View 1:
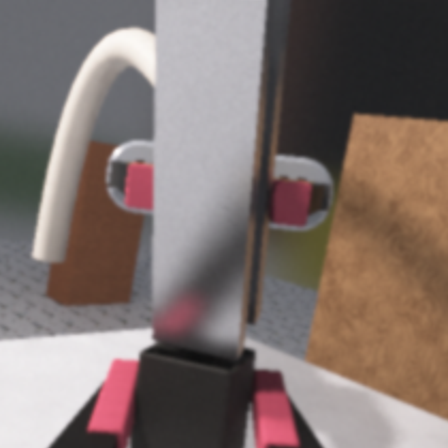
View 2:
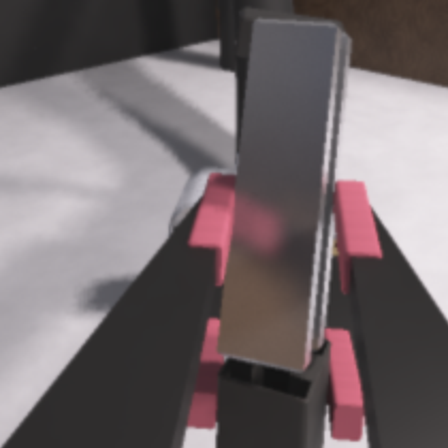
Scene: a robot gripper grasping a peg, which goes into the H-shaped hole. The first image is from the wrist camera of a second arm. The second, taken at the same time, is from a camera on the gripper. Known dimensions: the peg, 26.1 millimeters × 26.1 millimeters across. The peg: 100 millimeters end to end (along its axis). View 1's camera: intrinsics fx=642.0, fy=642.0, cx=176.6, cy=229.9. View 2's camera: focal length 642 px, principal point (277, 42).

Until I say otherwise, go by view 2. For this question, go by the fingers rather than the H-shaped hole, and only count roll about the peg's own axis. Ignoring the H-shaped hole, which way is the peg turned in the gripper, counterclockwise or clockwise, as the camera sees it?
It's turned clockwise in the gripper.
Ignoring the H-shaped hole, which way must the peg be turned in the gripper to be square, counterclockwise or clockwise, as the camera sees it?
It must be turned counterclockwise in the gripper.
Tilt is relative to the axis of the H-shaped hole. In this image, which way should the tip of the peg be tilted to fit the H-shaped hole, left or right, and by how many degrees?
Right, 3.0 degrees
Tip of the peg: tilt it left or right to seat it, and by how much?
Right by 3.0°
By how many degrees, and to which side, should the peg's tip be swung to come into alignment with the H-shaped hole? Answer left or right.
3.0 degrees, right
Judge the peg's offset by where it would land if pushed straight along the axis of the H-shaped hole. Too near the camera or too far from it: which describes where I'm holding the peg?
Too near the camera.
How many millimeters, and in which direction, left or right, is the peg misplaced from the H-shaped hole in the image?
2 mm, left
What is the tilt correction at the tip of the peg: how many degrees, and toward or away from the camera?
20.4° away from the camera
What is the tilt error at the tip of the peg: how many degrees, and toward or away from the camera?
20.4° toward the camera
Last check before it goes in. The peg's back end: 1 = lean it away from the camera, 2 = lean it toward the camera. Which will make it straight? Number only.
2
